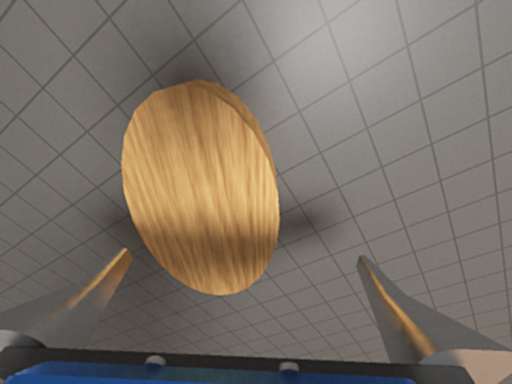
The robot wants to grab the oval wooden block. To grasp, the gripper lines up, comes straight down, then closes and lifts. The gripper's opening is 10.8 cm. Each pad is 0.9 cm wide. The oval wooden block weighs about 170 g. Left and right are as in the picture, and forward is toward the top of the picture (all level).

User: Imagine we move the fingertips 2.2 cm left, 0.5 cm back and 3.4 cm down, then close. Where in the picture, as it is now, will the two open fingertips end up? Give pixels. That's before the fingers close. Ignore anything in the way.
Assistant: (126, 216) and (298, 220)

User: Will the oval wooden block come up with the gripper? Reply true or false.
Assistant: true
